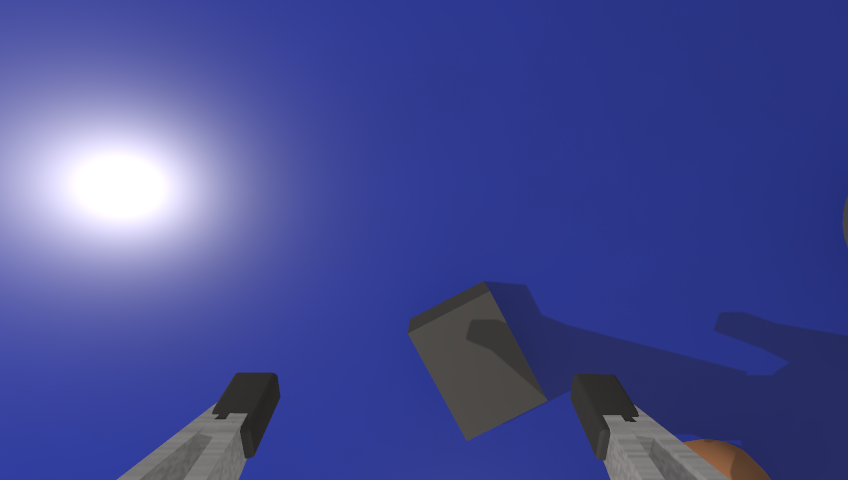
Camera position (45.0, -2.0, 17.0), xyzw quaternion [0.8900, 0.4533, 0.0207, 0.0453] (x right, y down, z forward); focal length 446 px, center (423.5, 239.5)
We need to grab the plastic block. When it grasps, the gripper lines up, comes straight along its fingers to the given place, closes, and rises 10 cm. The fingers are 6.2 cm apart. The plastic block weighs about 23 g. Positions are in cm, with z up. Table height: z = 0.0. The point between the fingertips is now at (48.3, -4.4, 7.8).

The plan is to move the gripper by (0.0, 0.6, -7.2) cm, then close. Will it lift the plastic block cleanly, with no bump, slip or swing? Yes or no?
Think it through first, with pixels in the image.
Open fingertips: (353, 294) and (520, 294)
Their height above the table: 0.6 cm
Way in: clear.
The fingers overlap it by 1.3 cm from their tips.
They meet a corner or a slope.
That's too steep for friction to hold.
Answer: No

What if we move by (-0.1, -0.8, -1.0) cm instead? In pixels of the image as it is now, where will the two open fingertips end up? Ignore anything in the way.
(264, 384) and (527, 386)

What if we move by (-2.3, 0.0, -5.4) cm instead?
(291, 262) and (479, 263)

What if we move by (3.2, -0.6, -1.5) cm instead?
(359, 473) and (606, 475)

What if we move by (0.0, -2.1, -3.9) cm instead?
(267, 368) and (472, 369)

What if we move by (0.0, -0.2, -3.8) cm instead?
(315, 335) and (524, 336)

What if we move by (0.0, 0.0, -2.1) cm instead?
(305, 351) and (544, 352)
